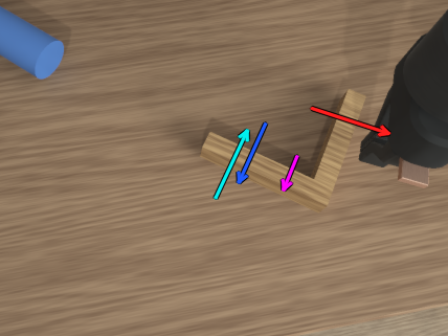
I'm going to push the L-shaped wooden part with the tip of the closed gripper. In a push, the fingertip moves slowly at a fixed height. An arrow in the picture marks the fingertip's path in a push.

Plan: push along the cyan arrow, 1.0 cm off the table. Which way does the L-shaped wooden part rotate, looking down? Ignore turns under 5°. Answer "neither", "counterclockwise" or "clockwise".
clockwise
